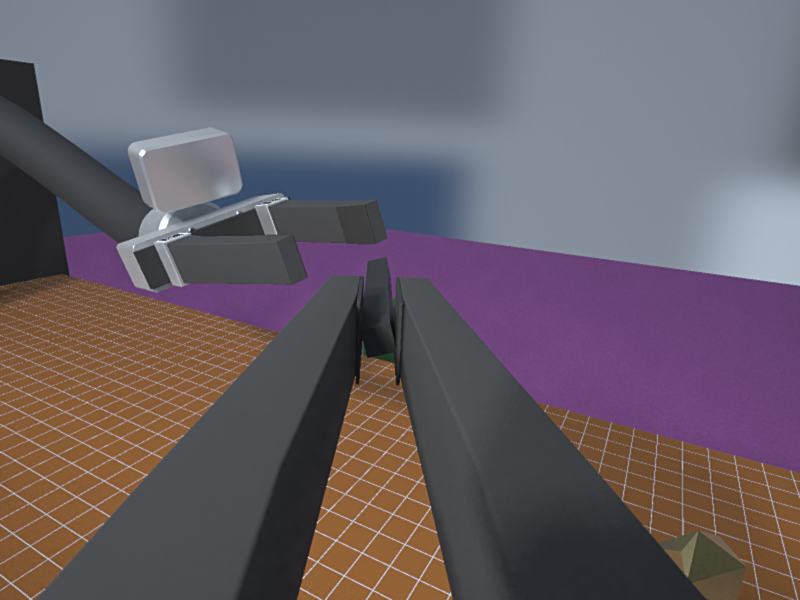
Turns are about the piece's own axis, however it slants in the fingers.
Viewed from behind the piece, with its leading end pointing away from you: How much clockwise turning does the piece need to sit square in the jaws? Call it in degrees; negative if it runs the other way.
14.6
